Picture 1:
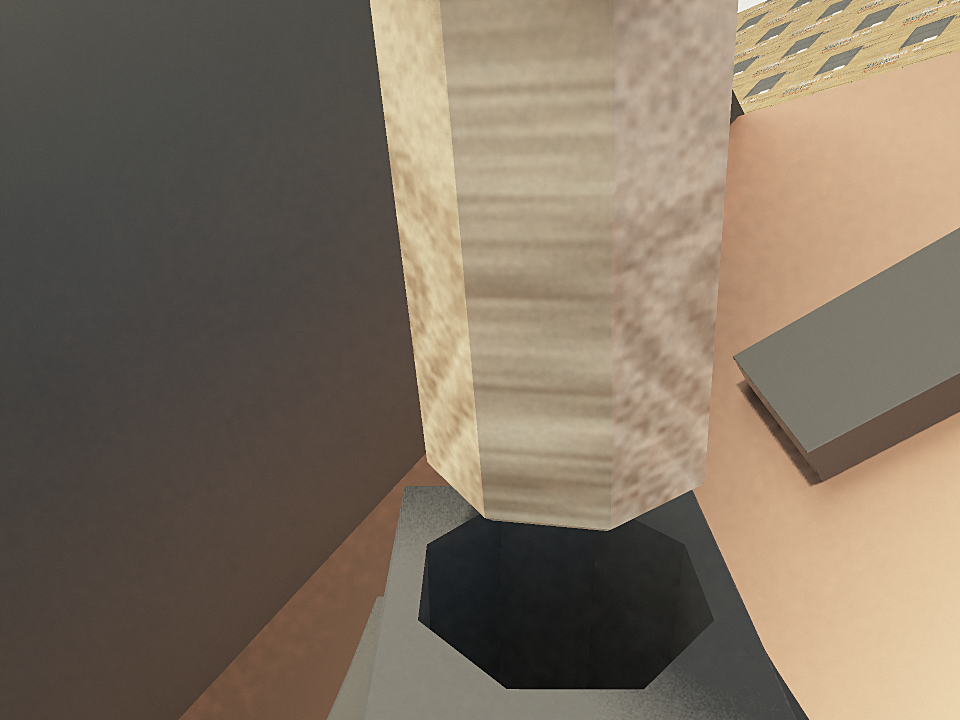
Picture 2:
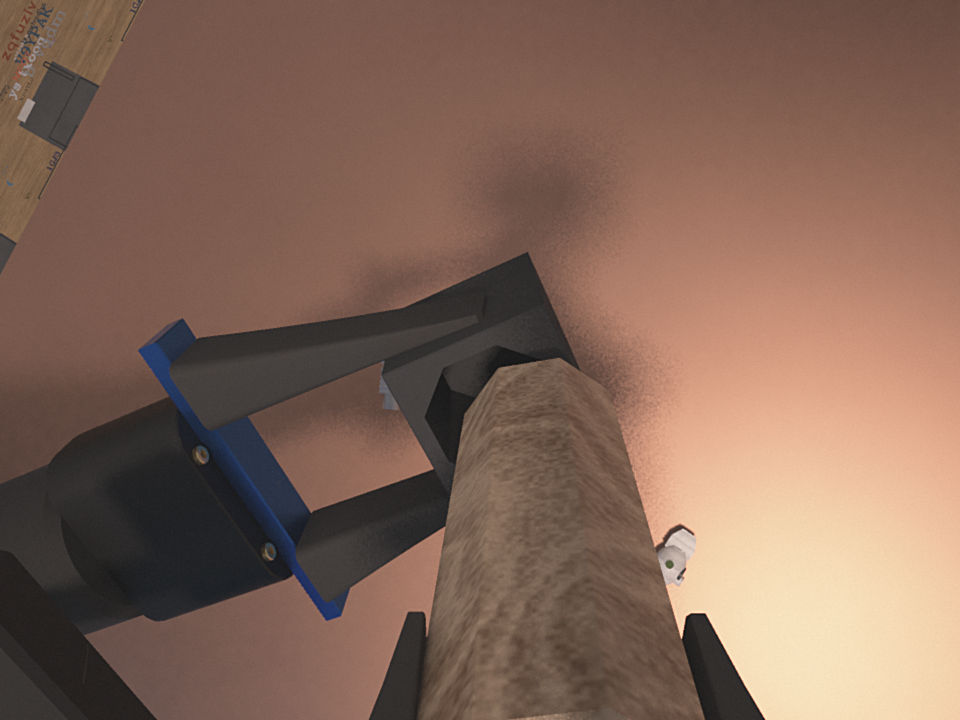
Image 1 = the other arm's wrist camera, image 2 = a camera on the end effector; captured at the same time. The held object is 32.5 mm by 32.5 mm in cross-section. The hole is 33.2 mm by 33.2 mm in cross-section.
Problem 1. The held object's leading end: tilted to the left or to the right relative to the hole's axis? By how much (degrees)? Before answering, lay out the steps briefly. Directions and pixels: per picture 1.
Leading end at (567, 449)
30 mm back along its center line: (561, 214)
If it were straight, that would be at (579, 210)
The difference has a component of 17.4 px to the left
At about 9.27 px/mm, that's 17.4 / 9.27 = 1.9 mm
Its rear end leans asin(1.9 / 30) = 4° that way, so its leading end points to the right
=> right, 4°

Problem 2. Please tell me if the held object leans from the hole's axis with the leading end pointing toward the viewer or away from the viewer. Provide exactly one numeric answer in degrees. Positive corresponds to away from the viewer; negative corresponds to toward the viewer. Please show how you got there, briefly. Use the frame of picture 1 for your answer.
Leading end at (567, 449)
30 mm back along its center line: (561, 214)
If it were straight, that would be at (579, 210)
The difference has a component of 3.4 px toward the viewer
At about 1.96 px/mm, that's 3.4 / 1.96 = 1.7 mm
Its rear end leans asin(1.7 / 30) = 3° that way, so its leading end points away from the viewer
=> 3

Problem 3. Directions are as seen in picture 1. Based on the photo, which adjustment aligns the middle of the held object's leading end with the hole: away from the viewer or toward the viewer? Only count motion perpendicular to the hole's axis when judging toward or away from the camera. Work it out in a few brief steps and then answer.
Picture 1: leading end at (567, 449), hole at (560, 579)
Picture 2: leading end at (541, 427), hole at (498, 413)
Let g be the gap along the axis, d the offset away from picture 1's camera, and s the offset to the right in picture 1
s ≈ 0.1 mm
In picture 1 it looks 15.7 mm out along the axis: 0.77 g + 0.63 d = 15.7
In picture 2 it looks 9.3 mm across the axis (right is positive): 0.98 d + 0.21 s = 9.3
Solving: g = 12.6 mm, d = 9.5 mm
=> toward
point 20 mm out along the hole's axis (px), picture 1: (567, 433)
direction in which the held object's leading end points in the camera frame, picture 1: [0.07, 0.90, 0.44]
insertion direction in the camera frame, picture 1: [0.00, 0.92, 0.40]
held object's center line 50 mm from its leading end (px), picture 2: (549, 559)
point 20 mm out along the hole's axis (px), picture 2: (502, 455)
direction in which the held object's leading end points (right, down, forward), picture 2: [0.04, -0.35, 0.94]
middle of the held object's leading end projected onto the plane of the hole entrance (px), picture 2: (536, 403)
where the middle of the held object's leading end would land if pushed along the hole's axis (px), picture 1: (563, 532)
